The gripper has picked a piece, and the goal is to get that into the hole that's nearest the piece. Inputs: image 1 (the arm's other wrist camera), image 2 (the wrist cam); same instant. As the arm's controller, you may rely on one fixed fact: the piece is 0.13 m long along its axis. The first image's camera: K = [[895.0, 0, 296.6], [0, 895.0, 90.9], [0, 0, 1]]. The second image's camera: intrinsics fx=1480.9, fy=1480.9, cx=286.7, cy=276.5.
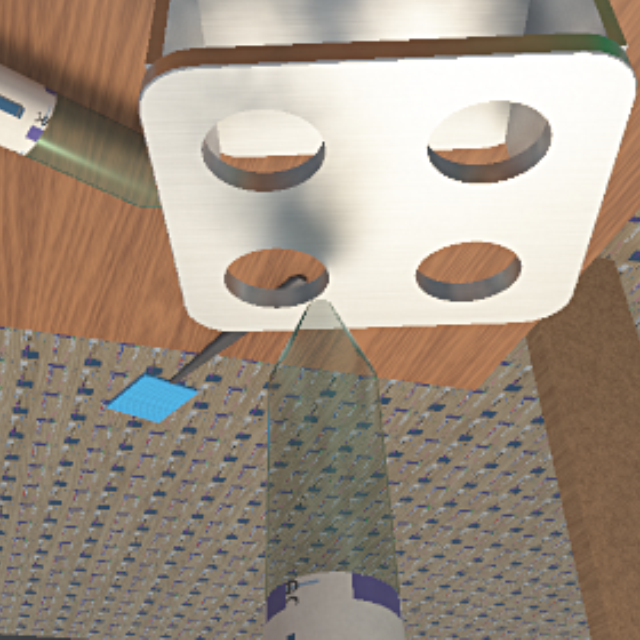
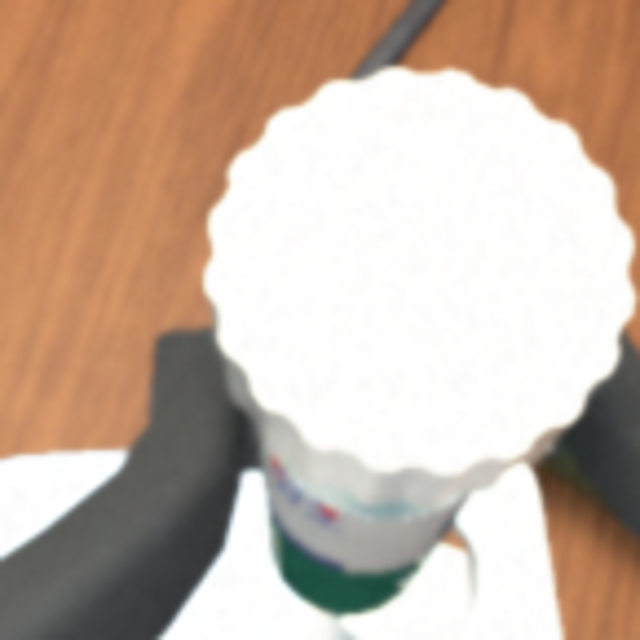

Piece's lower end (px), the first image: (319, 307)
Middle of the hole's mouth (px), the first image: (276, 279)
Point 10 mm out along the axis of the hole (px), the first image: (276, 317)
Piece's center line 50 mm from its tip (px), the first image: (329, 521)
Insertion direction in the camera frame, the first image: [-0.01, -0.70, 0.71]
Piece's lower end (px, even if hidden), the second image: (341, 556)
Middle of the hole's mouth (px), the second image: (403, 571)
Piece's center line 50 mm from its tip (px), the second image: (358, 492)
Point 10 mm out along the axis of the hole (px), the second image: (407, 550)
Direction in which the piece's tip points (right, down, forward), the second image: [-0.01, 0.33, 0.94]
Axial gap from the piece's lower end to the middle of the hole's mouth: 7.4 mm
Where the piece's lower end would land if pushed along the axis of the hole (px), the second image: (339, 571)
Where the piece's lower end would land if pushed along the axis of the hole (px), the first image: (318, 279)

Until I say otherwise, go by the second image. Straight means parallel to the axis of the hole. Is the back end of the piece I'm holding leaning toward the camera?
Yes.

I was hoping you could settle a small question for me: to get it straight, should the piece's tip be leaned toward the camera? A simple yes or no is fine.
Yes

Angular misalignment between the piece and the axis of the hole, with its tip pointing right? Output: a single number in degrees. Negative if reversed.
-2

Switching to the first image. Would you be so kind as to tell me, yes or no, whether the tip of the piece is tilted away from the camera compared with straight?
Yes

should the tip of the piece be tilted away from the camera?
no

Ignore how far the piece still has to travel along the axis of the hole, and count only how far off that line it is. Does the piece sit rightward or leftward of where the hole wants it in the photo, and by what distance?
Rightward, 9.8 mm

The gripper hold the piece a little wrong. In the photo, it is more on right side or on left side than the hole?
Right side
